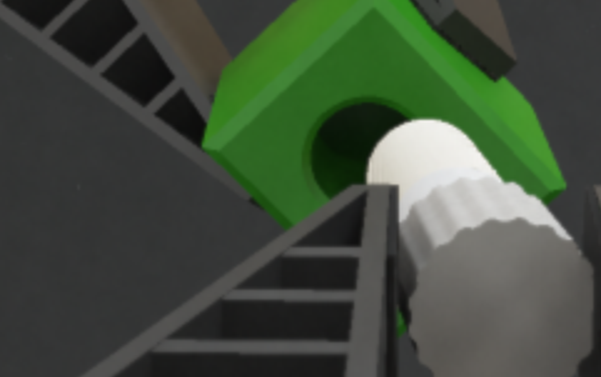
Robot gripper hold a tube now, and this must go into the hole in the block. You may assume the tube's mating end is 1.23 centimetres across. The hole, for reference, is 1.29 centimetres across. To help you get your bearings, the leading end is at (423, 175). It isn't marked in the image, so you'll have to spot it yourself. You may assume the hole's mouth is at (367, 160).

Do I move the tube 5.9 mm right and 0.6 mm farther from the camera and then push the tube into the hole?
Not yet. That move goes the wrong way. Tilt the tube's back end 5° left and 3° farther from the camera, pivoting on its leading end. Shift the tube 5.9 mm left and 0.6 mm farther from the camera. Then slide it straight in.
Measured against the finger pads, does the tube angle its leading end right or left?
left
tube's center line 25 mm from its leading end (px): (458, 232)
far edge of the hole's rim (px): (374, 214)
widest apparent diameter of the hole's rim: 115 px
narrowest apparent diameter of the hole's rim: 110 px
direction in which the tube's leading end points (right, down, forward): [-0.13, -0.20, 0.97]
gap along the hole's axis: 10.4 mm
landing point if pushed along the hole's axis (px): (419, 149)
